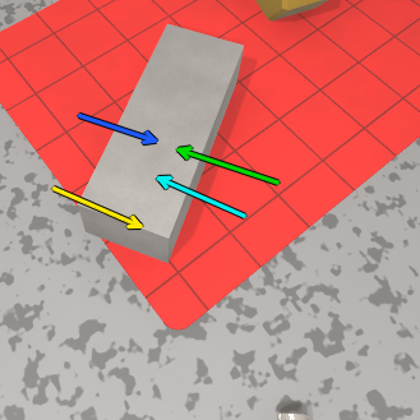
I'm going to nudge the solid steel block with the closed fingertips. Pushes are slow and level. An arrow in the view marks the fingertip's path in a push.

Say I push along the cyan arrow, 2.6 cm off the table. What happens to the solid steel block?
It slides, and turns clockwise by about 35° (seen from above).

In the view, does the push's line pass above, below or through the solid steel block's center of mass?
Below it

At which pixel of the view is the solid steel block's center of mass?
(167, 135)

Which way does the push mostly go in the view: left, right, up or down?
left
